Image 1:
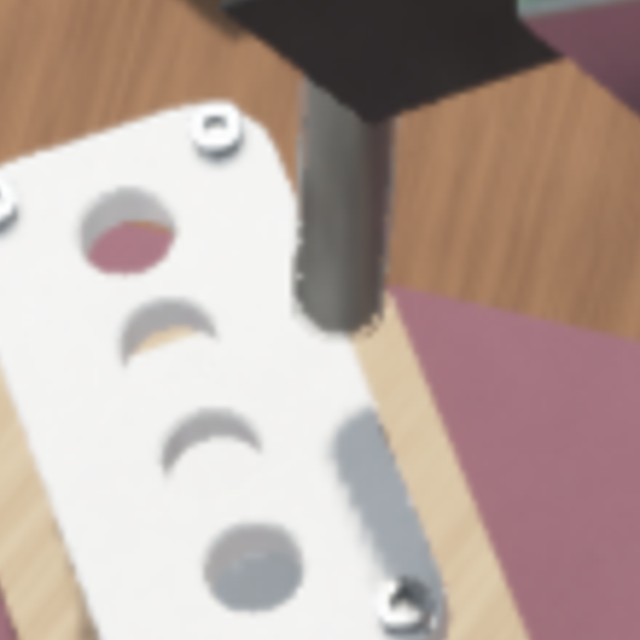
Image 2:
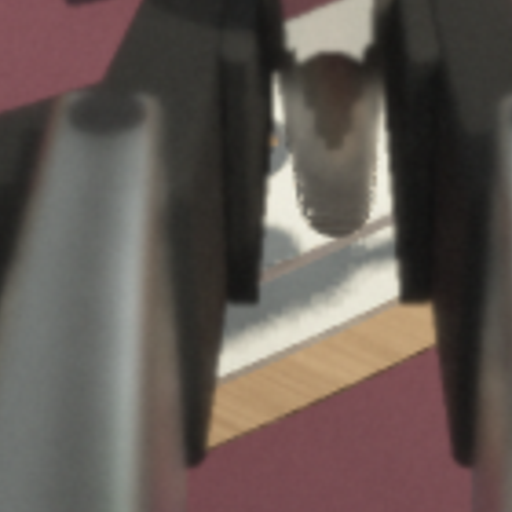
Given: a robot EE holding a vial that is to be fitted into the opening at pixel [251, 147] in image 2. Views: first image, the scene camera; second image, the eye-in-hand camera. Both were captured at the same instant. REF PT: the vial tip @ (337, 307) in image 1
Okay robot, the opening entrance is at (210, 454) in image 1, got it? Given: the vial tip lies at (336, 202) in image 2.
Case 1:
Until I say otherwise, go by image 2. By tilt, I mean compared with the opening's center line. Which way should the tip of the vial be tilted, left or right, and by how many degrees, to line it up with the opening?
Left, 2 degrees

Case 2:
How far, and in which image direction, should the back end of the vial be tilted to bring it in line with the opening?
2° to the right

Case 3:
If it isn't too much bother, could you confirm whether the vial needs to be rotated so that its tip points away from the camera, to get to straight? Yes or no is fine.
No

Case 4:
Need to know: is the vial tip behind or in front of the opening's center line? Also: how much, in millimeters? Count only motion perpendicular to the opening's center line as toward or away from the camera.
in front, 15.6 mm

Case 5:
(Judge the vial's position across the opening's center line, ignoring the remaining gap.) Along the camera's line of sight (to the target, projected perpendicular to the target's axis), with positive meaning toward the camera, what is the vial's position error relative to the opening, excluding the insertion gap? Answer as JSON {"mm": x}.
{"mm": 15.6}
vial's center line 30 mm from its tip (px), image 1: (347, 160)
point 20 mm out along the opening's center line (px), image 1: (177, 356)
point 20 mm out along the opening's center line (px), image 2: (243, 86)
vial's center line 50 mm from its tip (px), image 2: (332, 105)
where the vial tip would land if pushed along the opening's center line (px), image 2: (336, 233)
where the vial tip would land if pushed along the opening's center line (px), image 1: (354, 365)

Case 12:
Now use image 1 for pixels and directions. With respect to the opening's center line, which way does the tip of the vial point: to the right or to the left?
left

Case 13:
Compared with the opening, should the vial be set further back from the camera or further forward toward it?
Further forward
